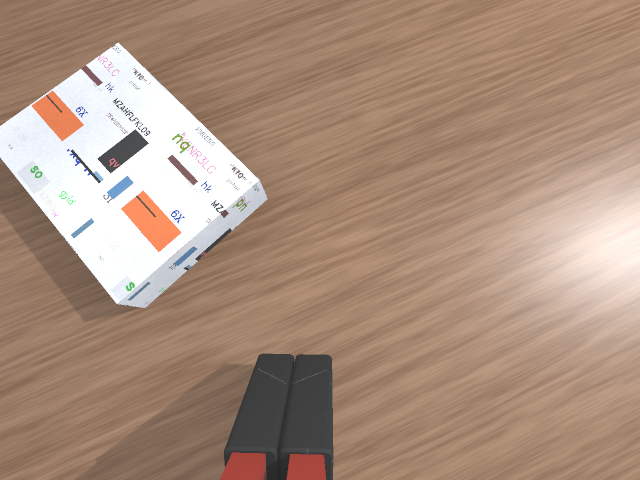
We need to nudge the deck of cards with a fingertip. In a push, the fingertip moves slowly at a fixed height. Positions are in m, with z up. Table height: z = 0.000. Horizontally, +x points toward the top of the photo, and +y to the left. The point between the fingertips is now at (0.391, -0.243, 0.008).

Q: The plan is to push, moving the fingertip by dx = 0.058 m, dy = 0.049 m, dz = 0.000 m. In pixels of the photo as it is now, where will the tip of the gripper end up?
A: (163, 207)

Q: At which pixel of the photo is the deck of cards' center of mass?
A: (131, 169)

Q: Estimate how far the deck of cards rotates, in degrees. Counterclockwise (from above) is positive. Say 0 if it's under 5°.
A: 0

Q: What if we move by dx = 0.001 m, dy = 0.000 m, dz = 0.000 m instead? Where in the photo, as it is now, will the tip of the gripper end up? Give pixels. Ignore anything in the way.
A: (295, 377)
